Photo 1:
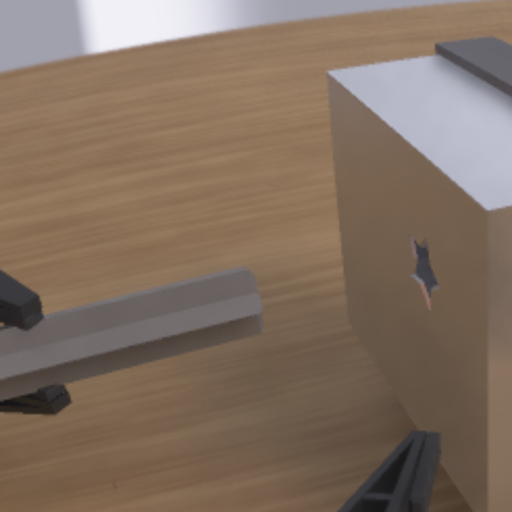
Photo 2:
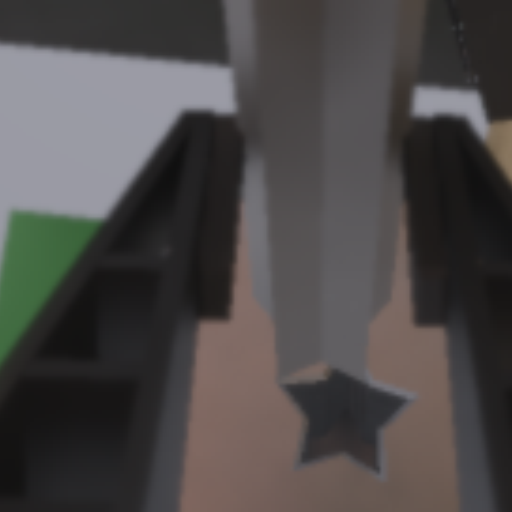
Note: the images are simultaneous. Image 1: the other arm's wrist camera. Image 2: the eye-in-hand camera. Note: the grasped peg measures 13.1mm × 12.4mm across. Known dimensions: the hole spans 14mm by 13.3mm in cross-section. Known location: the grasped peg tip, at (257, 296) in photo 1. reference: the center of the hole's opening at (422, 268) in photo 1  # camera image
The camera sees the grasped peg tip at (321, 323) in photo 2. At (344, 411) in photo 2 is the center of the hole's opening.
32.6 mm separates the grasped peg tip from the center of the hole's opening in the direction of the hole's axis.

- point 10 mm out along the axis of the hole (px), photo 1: (374, 280)
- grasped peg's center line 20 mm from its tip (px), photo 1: (150, 322)
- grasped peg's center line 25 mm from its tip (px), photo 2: (322, 237)
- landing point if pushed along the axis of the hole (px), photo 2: (320, 409)
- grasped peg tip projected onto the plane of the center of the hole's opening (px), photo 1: (422, 256)
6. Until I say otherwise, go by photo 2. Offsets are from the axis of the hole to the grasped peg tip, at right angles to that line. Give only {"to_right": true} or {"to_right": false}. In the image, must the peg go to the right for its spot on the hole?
{"to_right": true}
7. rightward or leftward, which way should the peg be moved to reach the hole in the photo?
rightward
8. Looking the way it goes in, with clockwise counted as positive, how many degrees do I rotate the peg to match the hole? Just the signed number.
+5
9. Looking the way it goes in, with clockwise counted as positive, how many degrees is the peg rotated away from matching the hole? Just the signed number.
-5
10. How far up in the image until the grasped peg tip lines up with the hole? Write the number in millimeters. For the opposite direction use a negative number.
-0.3
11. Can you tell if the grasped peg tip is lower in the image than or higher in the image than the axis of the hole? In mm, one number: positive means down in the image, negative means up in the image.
-0.3
